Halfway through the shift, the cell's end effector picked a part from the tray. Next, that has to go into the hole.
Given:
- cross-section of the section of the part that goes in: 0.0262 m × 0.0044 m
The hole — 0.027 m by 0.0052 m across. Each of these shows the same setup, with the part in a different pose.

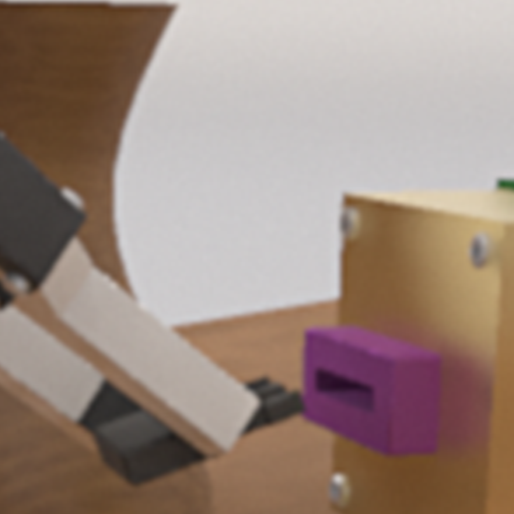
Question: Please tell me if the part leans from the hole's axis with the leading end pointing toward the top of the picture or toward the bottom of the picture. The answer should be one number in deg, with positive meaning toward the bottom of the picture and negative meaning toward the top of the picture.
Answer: -17

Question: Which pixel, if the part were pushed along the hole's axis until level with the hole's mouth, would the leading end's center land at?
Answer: (343, 389)

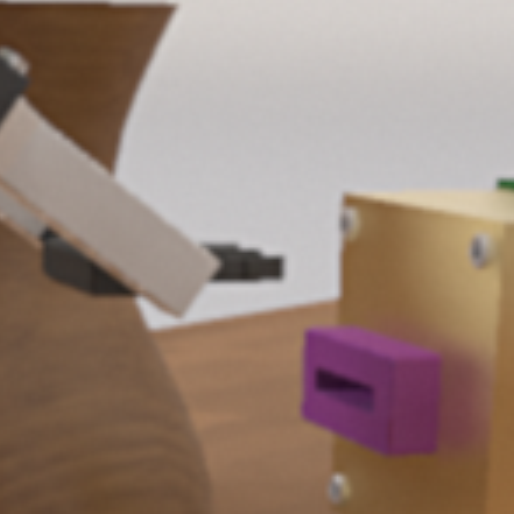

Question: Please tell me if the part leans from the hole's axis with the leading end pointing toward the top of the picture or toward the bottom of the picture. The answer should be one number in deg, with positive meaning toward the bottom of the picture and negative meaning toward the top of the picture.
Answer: 0

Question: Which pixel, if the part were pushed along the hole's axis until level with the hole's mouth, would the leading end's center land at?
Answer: (376, 257)

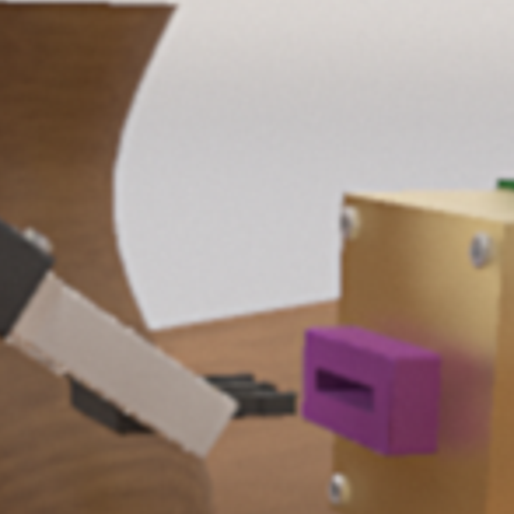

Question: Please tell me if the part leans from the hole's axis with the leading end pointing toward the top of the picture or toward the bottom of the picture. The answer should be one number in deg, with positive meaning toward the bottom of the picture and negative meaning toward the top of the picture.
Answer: 0

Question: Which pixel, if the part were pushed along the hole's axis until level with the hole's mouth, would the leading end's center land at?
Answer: (343, 389)

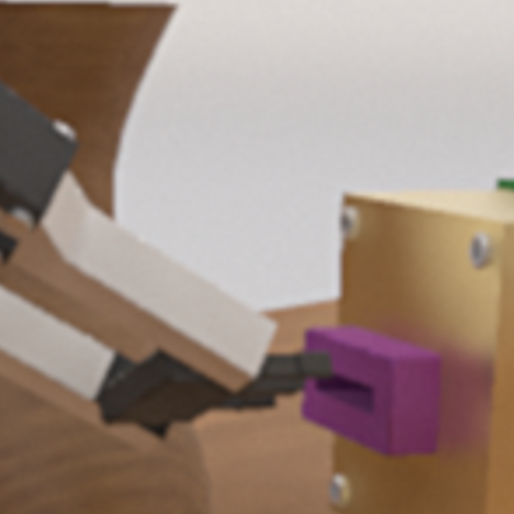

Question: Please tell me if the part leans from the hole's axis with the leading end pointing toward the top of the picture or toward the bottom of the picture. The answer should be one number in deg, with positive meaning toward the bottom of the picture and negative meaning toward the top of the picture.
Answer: 1

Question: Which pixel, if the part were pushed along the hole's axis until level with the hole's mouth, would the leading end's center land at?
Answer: (344, 379)

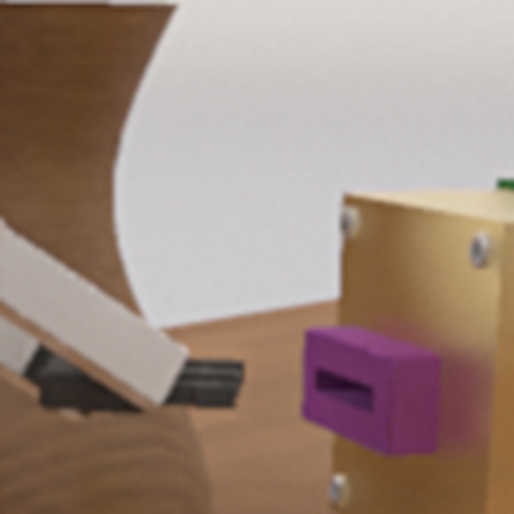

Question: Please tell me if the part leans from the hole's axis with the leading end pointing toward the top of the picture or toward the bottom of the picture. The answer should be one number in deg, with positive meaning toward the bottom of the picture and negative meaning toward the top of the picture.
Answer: 6

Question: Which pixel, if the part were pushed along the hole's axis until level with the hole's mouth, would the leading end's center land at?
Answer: (347, 378)

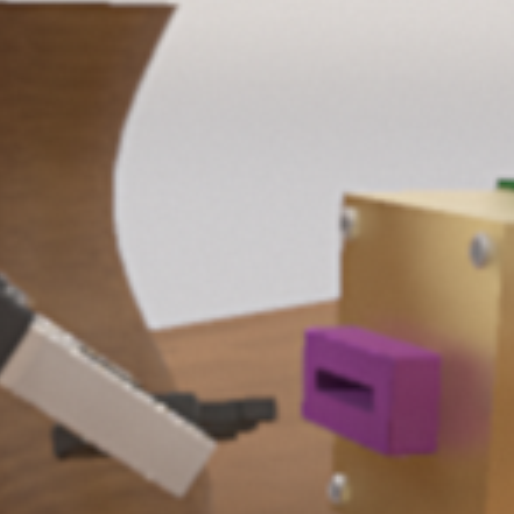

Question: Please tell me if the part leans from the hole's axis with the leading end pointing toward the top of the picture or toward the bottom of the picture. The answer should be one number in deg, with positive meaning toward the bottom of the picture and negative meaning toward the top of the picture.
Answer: 0

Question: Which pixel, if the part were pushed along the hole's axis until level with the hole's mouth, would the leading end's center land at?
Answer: (343, 414)

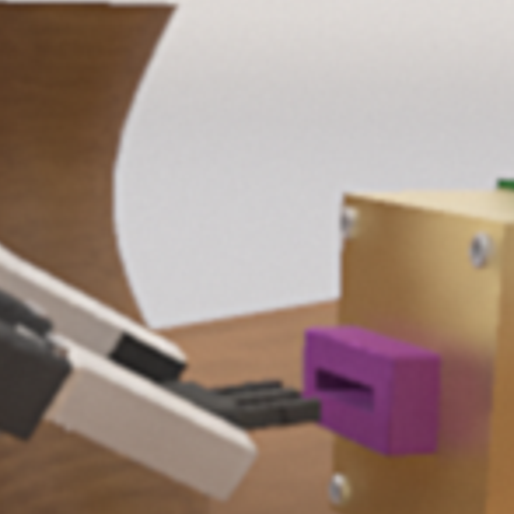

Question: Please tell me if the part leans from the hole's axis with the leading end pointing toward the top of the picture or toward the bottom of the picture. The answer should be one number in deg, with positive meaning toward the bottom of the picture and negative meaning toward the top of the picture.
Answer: -4

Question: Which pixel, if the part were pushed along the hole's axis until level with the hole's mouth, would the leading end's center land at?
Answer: (337, 397)

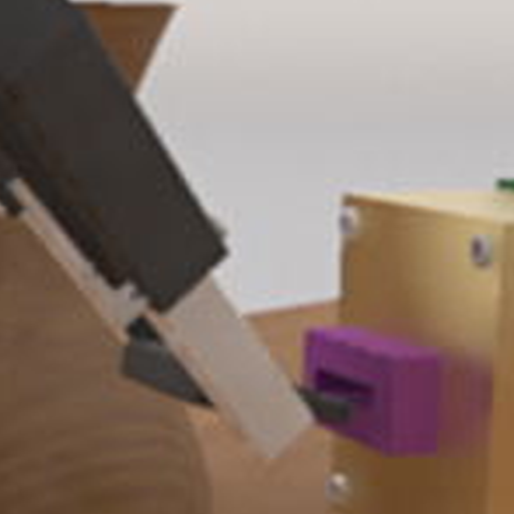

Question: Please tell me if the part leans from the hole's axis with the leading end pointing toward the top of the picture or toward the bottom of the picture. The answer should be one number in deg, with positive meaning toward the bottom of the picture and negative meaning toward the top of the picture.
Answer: 12

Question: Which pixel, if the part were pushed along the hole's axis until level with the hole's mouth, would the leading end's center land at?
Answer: (336, 400)
